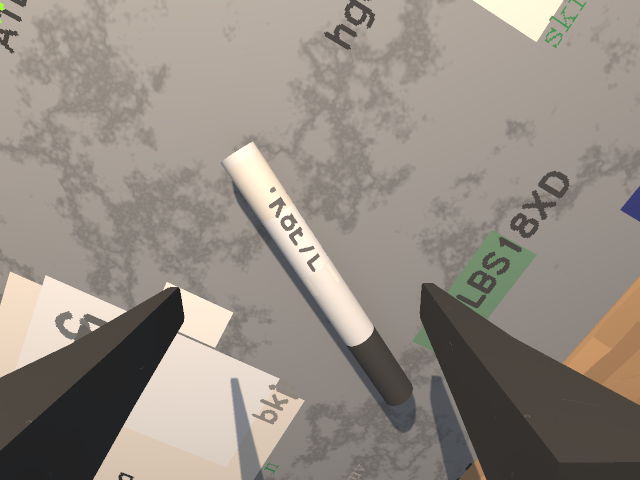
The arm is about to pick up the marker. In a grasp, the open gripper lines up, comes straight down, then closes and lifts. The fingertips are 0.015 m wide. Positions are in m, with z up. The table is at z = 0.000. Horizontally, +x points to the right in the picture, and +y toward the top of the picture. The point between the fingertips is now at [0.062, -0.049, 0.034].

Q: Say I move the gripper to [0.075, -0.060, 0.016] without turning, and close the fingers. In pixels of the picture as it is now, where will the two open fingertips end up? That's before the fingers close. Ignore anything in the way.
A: [228, 304] and [437, 301]

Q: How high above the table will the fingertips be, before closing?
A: 0.016 m

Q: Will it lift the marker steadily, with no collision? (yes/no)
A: no

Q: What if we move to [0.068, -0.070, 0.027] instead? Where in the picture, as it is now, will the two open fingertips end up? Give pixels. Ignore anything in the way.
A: [206, 339] and [424, 336]
